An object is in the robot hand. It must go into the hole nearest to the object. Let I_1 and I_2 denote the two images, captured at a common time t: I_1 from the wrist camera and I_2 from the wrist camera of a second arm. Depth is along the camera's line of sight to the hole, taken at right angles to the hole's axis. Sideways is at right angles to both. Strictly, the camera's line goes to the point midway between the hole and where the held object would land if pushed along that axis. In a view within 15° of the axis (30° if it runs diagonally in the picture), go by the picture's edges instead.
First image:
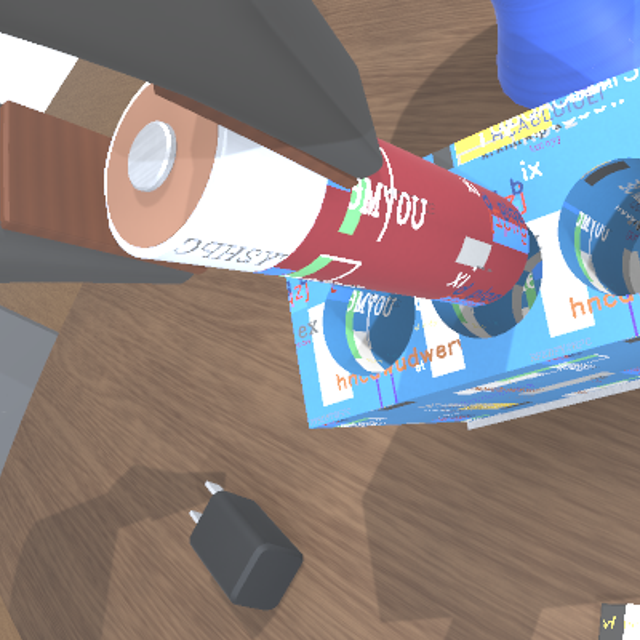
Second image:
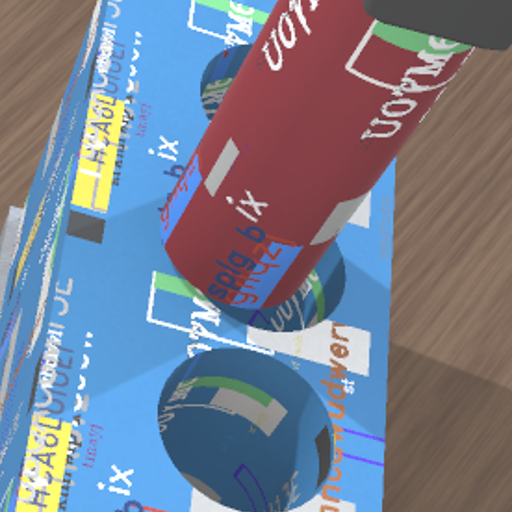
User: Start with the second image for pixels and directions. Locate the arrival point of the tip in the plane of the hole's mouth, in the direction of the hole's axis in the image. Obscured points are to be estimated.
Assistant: (231, 247)
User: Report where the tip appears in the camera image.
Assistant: (233, 244)
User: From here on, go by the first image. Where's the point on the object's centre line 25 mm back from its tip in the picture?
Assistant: (398, 224)
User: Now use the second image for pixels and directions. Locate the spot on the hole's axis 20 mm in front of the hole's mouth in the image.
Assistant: (322, 162)
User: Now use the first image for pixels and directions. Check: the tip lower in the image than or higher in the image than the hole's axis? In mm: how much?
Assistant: 3.8 mm higher
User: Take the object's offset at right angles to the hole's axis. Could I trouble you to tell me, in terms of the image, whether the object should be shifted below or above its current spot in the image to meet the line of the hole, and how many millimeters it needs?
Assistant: Below, 3.8 mm
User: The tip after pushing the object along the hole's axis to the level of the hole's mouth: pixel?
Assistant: (478, 249)
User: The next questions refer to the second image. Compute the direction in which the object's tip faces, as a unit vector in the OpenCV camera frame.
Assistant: [-0.34, 0.46, 0.82]
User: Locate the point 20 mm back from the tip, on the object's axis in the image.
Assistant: (296, 146)
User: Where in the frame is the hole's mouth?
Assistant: (264, 257)
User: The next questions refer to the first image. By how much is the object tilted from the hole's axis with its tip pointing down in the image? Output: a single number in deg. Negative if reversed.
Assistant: -1
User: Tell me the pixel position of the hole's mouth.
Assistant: (482, 273)
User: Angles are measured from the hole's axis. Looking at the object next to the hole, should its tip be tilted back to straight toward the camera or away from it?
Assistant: Its tip should be tilted back toward the camera.
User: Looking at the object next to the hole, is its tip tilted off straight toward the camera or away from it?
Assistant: Its tip is tilted off away from the camera.
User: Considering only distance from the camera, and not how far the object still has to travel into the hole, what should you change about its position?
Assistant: Move it closer to the camera
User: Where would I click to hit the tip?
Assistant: (476, 248)
